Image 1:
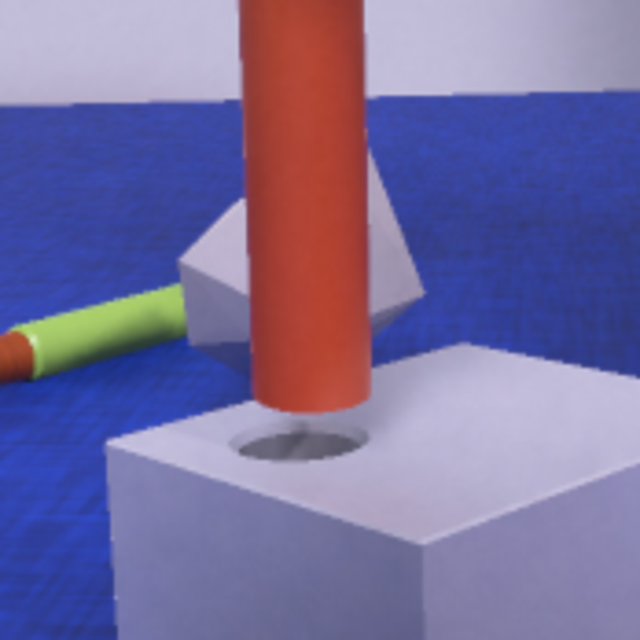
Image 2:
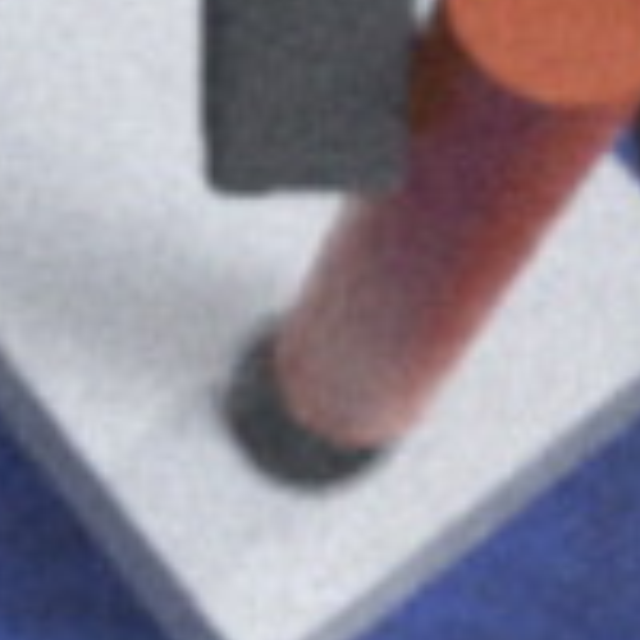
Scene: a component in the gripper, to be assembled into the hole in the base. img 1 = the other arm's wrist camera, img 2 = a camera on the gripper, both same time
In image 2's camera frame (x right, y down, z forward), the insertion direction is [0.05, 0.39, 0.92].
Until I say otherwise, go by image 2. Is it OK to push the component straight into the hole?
Not yet. Tilt the component's top 4.4 degrees left, pivoting on its tip. Shift the component 0.29 cm left and 0.11 cm toward the bottom of the picture. Then slide it straight in.

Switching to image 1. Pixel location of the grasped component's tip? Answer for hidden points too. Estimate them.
(312, 392)

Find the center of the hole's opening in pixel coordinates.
(299, 440)

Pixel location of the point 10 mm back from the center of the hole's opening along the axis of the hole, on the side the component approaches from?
(294, 332)

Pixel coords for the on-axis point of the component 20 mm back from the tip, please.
(306, 172)

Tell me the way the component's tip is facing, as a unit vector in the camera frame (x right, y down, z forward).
[0.02, 0.97, 0.26]

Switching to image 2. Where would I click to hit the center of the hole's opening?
(309, 402)

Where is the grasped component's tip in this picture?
(358, 364)

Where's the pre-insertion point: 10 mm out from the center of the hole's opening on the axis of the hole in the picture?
(317, 362)

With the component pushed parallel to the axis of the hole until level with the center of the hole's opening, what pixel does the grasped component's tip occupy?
(352, 384)

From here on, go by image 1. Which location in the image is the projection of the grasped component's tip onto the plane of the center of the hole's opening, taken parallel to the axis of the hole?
(314, 448)
